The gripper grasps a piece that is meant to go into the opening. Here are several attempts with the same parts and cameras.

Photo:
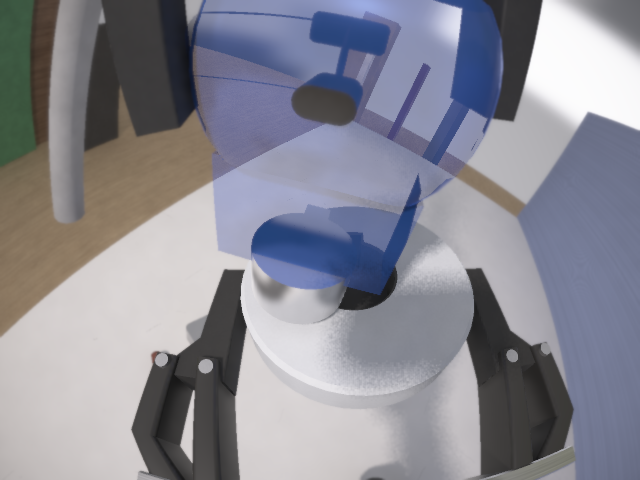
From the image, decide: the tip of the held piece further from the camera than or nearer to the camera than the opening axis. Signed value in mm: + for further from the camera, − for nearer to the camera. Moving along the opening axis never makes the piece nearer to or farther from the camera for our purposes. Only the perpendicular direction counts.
-9
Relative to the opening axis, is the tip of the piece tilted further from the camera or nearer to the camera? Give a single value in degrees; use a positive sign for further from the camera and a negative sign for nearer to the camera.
0
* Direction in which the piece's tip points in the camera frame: [-0.18, 0.72, 0.67]
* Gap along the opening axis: 3 mm

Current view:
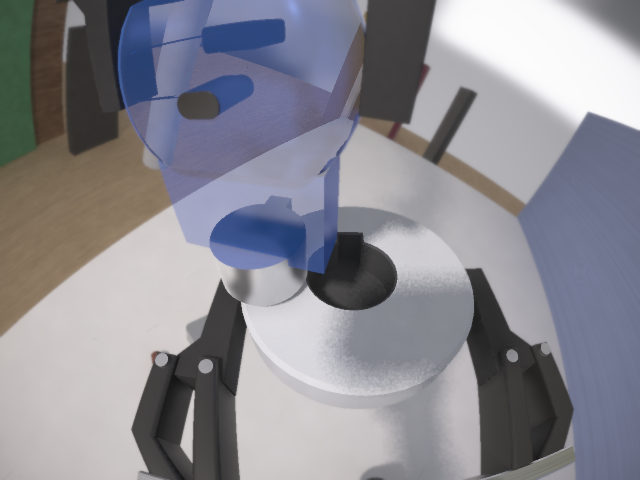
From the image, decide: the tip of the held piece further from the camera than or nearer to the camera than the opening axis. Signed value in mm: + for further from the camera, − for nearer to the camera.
0
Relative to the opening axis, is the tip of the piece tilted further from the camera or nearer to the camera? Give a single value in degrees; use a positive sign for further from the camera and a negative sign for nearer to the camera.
0
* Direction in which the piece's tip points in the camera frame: [0.00, 0.74, 0.68]
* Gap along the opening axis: 2 mm

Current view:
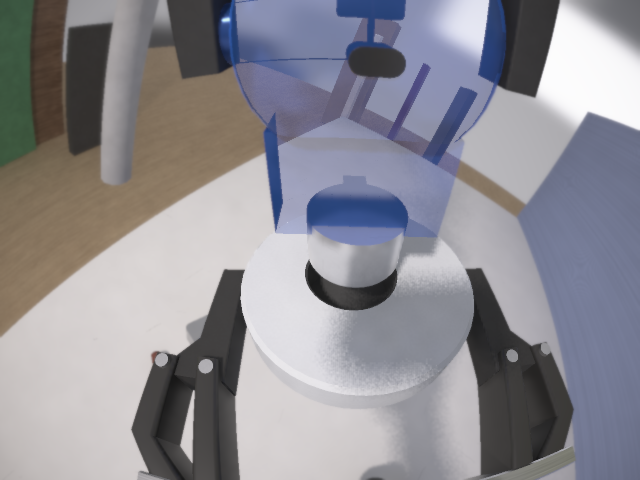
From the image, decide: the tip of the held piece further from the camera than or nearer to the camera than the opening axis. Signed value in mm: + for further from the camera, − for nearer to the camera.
0
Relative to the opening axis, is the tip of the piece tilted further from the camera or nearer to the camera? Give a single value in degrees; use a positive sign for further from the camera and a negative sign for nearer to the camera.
0
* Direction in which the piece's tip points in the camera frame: [0.00, 0.74, 0.68]
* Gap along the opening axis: 9 mm

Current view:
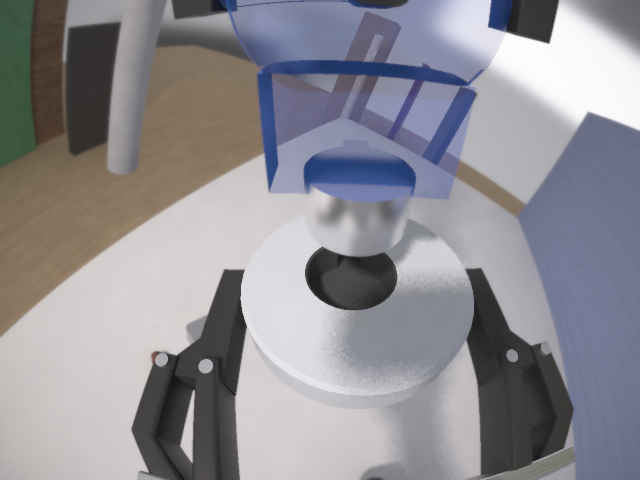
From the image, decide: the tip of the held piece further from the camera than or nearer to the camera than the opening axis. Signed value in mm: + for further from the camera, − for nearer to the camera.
0
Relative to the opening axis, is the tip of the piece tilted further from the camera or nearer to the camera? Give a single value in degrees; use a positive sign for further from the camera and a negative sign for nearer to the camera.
0
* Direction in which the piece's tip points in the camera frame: [-0.01, 0.74, 0.68]
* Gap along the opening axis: 22 mm

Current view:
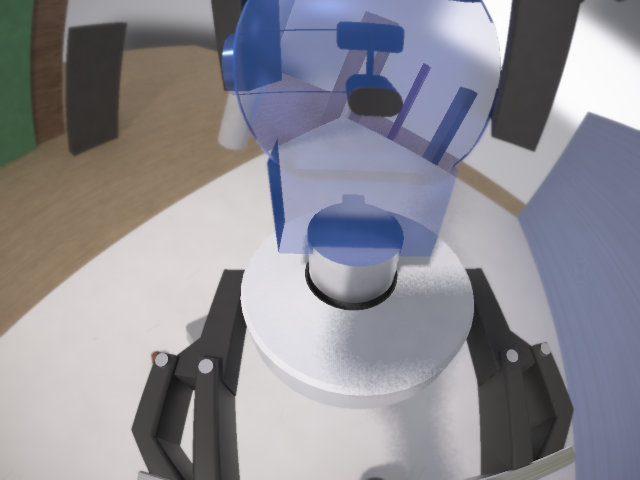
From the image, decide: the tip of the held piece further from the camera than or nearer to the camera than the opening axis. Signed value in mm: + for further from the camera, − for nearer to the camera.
0
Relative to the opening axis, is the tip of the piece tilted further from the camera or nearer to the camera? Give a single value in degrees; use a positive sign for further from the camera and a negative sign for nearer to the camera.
0
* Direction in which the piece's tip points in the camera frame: [-0.01, 0.74, 0.68]
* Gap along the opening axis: 1 mm

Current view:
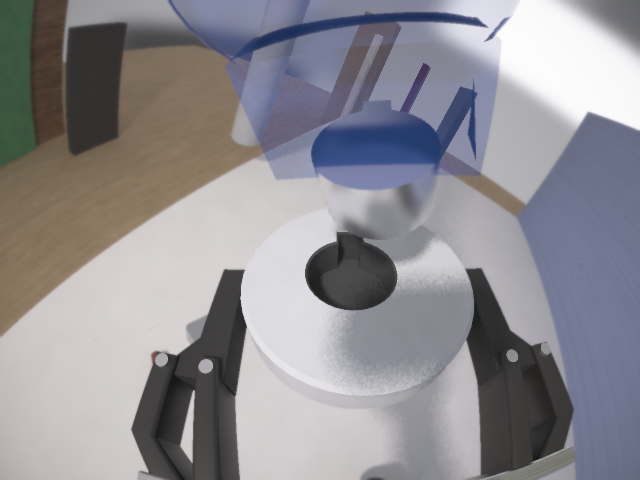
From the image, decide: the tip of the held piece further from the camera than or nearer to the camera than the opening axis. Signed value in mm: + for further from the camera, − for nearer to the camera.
-2
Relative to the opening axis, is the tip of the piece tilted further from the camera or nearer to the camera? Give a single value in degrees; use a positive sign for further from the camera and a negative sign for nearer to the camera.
15
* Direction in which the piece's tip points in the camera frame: [0.21, 0.56, 0.81]
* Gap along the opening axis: 33 mm

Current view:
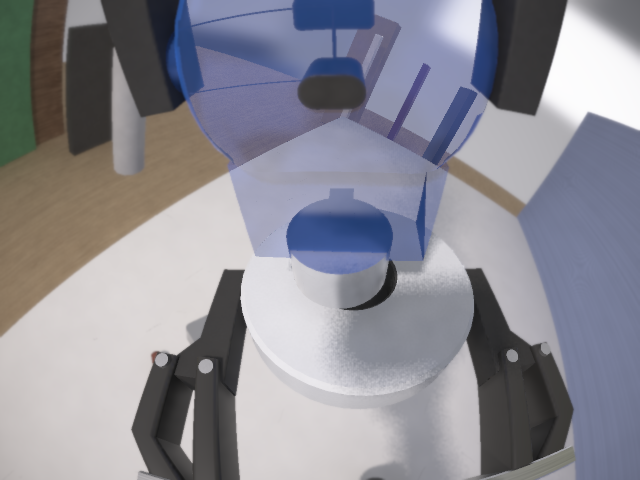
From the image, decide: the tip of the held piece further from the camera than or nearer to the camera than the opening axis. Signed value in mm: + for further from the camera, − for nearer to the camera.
-5
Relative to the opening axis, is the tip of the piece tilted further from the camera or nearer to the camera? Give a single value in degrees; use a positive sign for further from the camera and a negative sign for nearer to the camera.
4
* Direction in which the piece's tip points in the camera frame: [0.05, 0.68, 0.73]
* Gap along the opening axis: 6 mm

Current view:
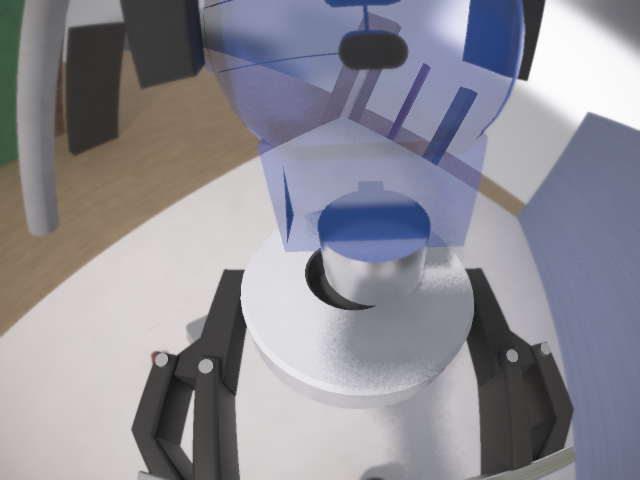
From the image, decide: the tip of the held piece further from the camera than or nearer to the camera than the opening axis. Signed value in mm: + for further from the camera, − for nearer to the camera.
-7
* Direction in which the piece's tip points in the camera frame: [0.11, 0.73, 0.67]
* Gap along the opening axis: 12 mm
